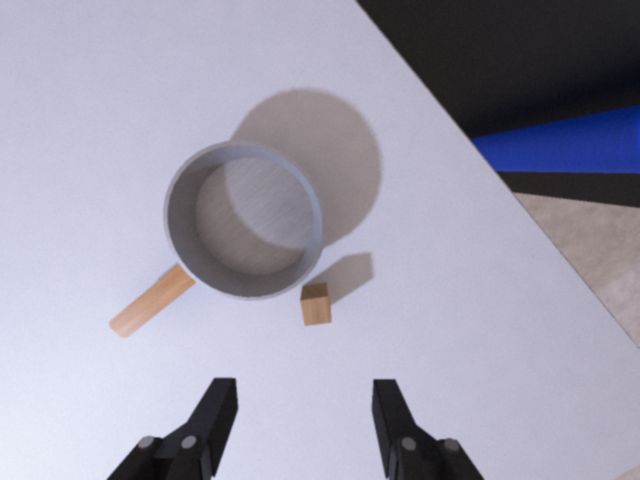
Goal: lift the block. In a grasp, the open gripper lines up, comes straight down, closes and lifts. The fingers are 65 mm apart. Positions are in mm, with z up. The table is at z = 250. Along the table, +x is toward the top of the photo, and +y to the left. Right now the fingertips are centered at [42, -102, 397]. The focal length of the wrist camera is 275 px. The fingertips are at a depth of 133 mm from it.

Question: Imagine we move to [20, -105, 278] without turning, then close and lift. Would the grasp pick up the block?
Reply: Yes.
